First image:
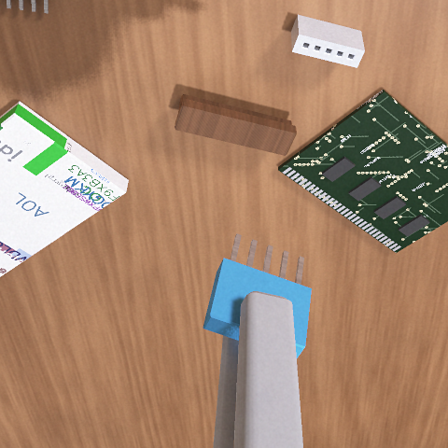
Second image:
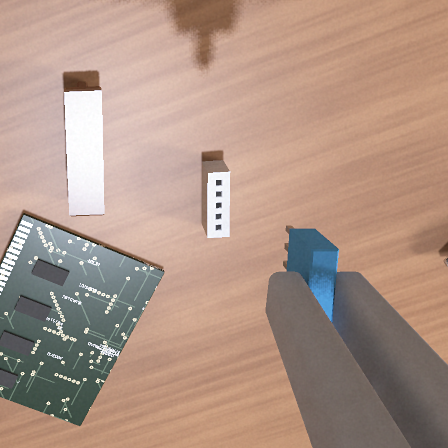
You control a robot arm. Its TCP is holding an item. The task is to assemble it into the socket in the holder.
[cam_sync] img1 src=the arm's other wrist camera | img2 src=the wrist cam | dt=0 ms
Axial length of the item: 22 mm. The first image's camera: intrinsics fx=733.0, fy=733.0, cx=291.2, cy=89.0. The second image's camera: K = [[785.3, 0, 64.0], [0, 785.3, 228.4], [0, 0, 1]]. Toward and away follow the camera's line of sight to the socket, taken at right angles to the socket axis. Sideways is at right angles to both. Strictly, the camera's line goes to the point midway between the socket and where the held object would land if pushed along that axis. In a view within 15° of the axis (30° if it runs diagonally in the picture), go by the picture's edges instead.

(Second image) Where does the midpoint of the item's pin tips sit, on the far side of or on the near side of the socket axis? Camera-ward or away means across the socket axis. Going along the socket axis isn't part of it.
Near side
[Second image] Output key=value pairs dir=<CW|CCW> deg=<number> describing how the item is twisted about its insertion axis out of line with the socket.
dir=CW deg=4
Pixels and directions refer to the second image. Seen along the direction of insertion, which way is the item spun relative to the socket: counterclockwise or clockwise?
It's spun clockwise.
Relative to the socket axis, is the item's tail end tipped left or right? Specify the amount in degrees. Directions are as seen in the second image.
4 degrees right
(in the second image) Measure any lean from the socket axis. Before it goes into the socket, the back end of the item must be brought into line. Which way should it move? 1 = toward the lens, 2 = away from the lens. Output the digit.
2
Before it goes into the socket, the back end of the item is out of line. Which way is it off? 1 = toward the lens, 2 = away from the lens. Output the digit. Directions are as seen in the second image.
1
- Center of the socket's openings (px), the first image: (328, 51)
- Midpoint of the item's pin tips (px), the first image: (269, 247)
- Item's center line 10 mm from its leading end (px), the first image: (263, 285)
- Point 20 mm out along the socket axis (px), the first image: (333, 93)
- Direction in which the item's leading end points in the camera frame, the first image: [0.11, -0.58, 0.81]
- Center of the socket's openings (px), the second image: (218, 205)
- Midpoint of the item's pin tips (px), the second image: (285, 263)
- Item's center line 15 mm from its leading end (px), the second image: (308, 288)
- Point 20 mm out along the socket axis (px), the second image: (232, 232)
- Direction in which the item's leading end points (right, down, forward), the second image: [0.01, -0.26, 0.97]
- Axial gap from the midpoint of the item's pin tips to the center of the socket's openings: 76.6 mm
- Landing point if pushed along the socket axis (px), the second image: (215, 146)
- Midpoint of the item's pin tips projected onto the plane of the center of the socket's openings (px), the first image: (269, 39)
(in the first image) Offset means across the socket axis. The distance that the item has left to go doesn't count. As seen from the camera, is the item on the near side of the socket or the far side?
near
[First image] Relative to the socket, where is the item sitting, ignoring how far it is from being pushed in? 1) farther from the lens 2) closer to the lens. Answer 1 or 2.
2
